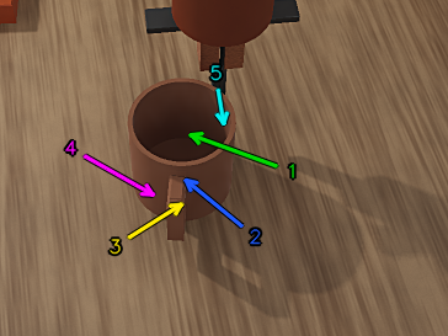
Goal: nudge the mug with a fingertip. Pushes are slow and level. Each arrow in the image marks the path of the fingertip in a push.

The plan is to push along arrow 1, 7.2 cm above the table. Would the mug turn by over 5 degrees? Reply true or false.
false

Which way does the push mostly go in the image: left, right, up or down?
left

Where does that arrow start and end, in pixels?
From [276, 165] to [191, 134]
